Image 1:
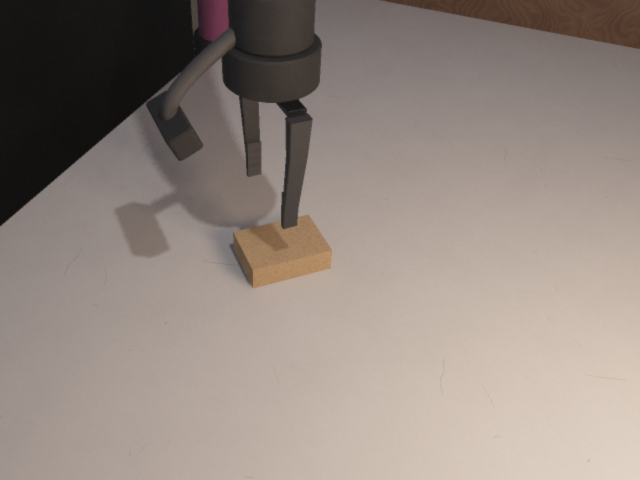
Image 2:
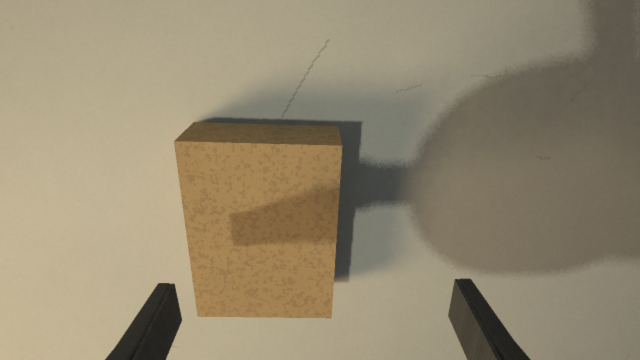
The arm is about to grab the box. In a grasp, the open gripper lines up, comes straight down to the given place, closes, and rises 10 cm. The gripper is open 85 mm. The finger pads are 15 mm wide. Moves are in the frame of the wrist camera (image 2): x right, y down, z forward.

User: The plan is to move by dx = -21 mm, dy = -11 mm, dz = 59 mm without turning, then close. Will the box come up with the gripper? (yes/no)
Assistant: yes
